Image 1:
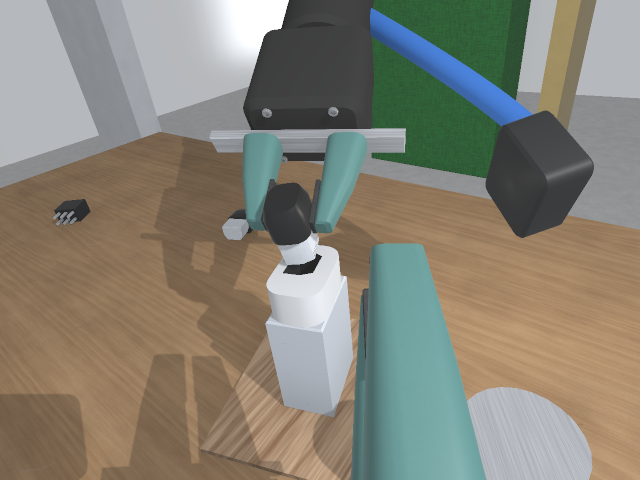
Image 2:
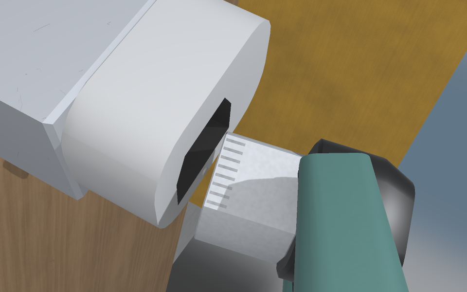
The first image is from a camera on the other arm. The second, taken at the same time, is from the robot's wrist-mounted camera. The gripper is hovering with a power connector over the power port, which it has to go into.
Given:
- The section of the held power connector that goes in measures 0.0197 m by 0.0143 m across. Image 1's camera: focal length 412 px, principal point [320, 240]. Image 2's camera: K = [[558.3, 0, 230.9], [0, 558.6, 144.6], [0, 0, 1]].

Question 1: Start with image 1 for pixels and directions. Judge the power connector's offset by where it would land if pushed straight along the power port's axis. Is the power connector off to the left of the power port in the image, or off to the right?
It's off to the right.
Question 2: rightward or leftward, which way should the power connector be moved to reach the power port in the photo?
leftward
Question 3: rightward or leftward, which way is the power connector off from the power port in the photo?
rightward
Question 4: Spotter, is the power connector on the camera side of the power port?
No
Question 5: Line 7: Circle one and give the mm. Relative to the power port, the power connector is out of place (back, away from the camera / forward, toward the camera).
Back, away from the camera, 5.1 mm
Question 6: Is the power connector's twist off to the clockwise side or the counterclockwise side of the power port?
counterclockwise
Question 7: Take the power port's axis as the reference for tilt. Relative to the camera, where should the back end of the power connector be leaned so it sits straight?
Away from the camera
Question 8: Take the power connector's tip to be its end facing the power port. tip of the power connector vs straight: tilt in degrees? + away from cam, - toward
+10°
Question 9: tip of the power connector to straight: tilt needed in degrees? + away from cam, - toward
-10°
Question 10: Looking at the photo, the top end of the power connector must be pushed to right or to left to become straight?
right
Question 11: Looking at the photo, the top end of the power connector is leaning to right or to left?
left
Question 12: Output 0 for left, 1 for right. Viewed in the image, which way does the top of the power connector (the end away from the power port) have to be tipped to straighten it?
1
